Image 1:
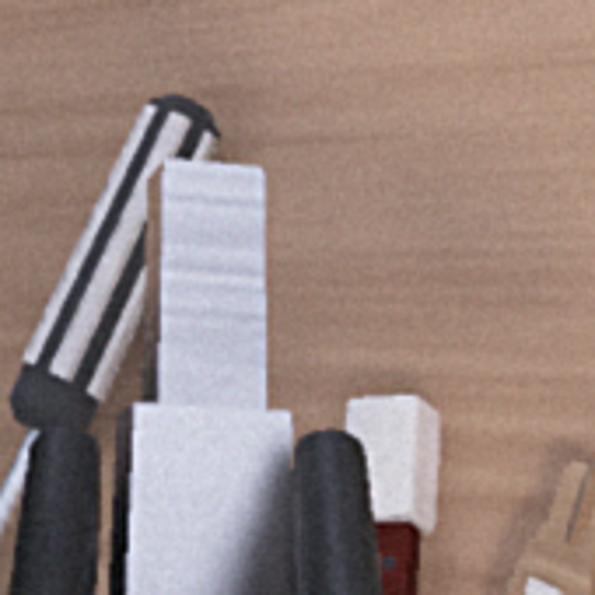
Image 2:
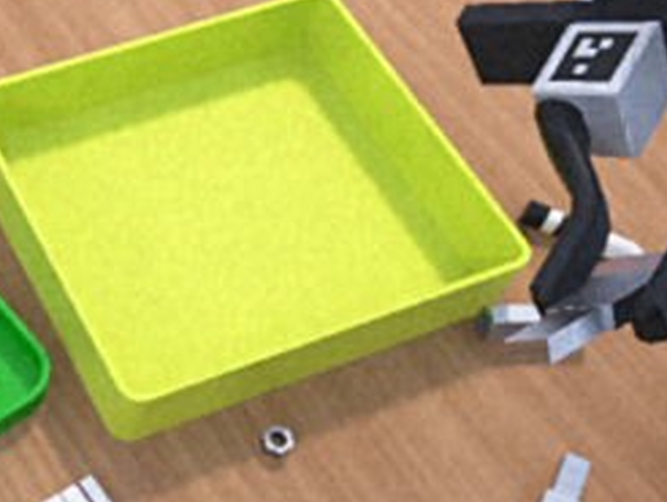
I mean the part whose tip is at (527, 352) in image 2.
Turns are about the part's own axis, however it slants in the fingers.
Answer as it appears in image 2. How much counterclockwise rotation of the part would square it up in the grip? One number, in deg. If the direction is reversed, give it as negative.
-17.1

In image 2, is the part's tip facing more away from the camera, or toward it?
Toward

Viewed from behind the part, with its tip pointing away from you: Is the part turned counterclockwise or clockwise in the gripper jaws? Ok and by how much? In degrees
Clockwise, 17.1 deg

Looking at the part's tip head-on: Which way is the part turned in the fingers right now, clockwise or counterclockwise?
Counterclockwise

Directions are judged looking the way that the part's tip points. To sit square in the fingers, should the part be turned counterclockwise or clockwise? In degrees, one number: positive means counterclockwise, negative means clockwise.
17.1
